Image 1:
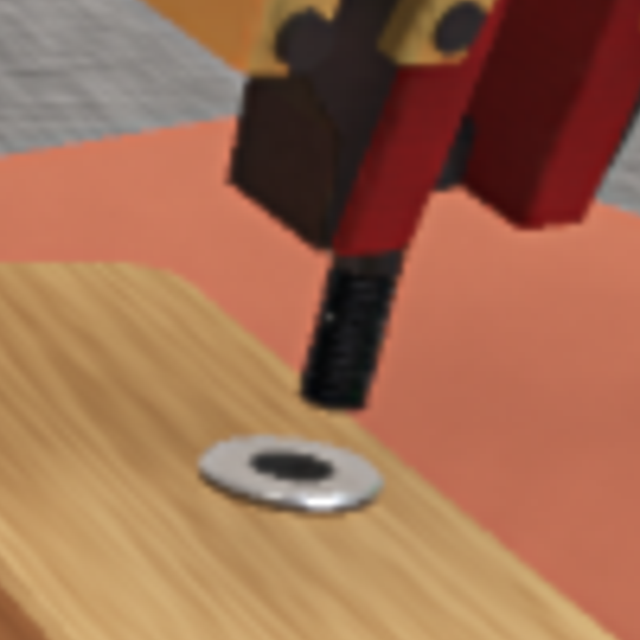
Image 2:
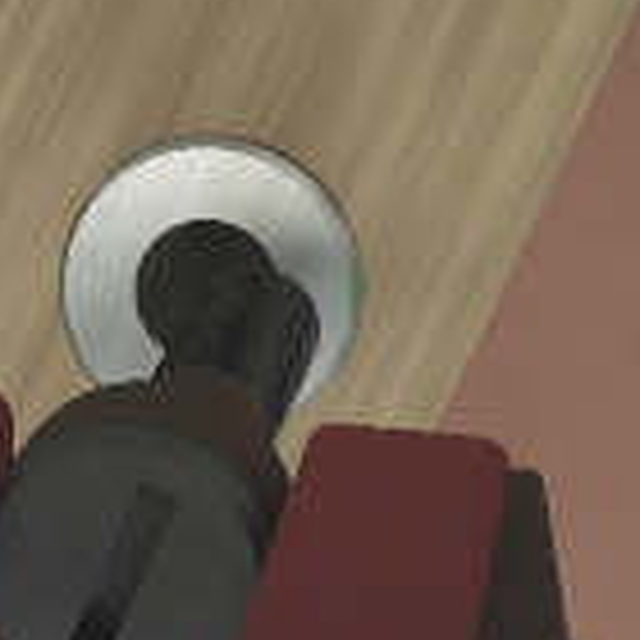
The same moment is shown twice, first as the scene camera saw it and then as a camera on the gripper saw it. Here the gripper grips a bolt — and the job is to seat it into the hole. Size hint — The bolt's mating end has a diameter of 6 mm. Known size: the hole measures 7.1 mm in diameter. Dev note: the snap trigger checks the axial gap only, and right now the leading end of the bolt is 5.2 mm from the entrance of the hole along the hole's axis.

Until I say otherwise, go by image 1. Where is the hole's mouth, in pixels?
(291, 466)
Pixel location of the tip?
(331, 400)
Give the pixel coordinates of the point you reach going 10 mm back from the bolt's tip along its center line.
(360, 287)
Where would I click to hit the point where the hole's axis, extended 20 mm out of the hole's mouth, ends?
(326, 233)
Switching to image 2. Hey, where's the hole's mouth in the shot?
(207, 292)
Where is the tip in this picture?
(258, 325)
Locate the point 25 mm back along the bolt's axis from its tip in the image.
(123, 574)
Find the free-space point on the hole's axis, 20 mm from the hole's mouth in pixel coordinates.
(91, 419)
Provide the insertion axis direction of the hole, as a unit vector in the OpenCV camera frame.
[0.06, -0.05, 1.00]
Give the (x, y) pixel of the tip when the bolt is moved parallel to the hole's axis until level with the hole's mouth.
(282, 296)
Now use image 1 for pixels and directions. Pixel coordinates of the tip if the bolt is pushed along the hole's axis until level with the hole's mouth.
(322, 459)
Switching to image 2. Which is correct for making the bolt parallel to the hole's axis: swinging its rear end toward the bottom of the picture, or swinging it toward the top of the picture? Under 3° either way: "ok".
up
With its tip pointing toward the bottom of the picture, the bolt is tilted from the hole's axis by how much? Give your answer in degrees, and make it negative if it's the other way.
-6
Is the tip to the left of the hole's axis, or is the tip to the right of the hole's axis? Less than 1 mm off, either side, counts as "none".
right
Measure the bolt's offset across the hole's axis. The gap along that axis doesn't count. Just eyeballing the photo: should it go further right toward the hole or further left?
It should go further left.
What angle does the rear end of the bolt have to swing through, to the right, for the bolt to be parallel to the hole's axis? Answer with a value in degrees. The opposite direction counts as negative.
-1
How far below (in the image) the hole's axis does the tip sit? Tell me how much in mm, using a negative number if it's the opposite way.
0.1
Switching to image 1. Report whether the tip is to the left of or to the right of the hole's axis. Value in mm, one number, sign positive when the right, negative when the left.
2.3
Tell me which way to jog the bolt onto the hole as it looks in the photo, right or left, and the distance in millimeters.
Left, 2.3 millimeters
